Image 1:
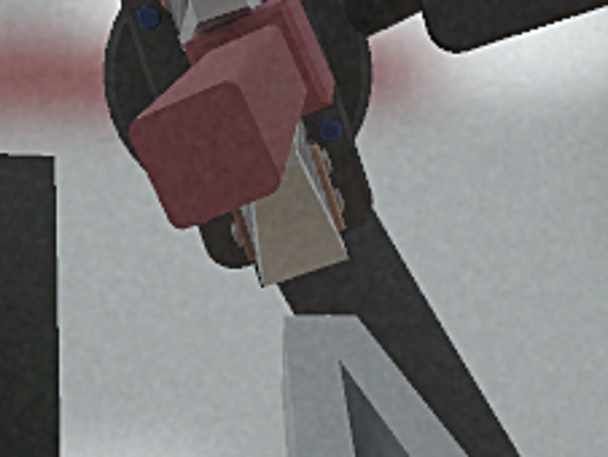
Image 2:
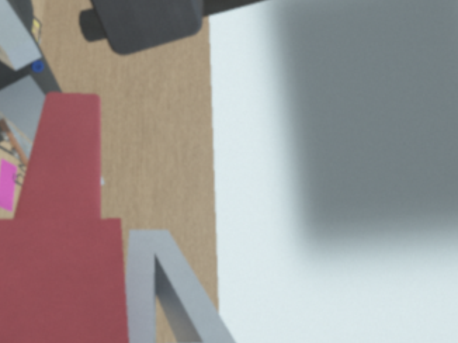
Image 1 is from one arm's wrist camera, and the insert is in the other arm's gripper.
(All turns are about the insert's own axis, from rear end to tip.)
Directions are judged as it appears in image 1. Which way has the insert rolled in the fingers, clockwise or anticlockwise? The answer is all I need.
anticlockwise
